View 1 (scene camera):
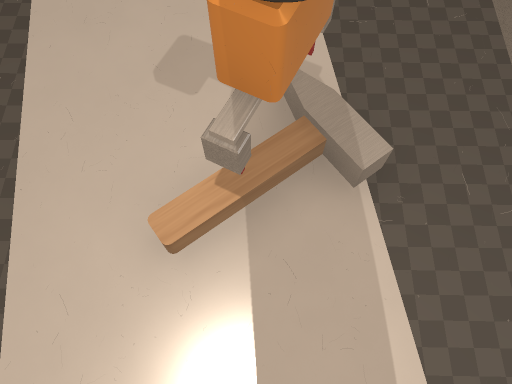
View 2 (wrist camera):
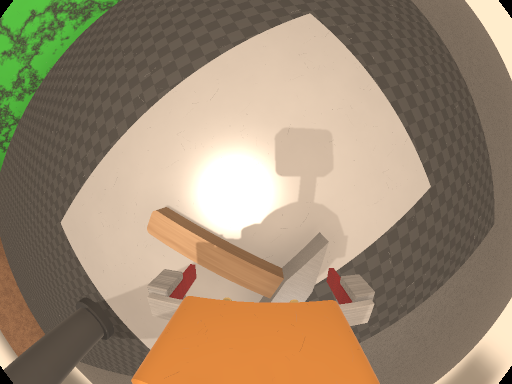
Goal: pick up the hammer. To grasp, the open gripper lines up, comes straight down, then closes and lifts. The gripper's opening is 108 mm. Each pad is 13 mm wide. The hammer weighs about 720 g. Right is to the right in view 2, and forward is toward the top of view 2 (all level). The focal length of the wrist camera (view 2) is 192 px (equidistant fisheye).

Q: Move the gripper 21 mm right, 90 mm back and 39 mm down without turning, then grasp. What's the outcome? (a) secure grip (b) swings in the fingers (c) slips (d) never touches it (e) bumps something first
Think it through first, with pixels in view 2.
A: Open fingertips: [232, 321] and [323, 320]
Their height above the table: 11 mm
Way in: clear.
The fingers overlap it by 19 mm from their tips.
They meet a corner or a slope.
That's too steep for friction to hold.
Answer: c
